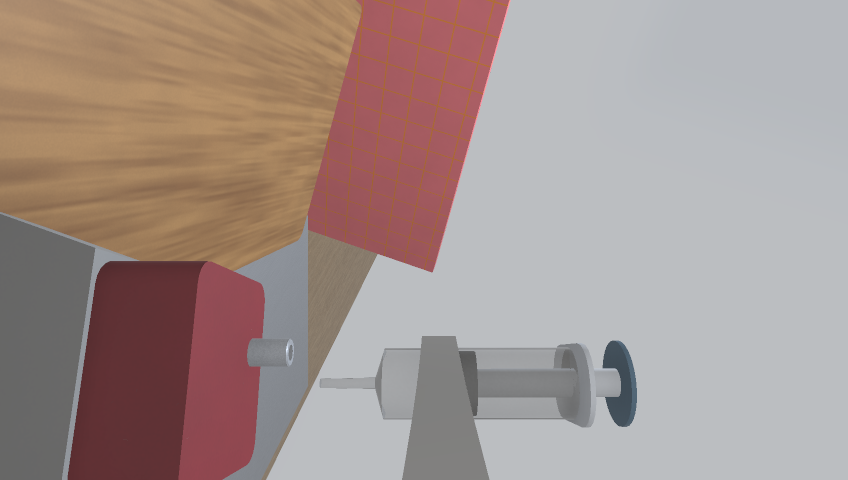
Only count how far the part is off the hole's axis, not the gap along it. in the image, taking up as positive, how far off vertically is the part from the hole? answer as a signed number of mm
-10 mm

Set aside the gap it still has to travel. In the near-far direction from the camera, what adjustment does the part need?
Move it nearer the camera.

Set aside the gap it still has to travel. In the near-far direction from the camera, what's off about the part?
It's too far from the camera.

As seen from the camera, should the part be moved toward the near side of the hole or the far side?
near
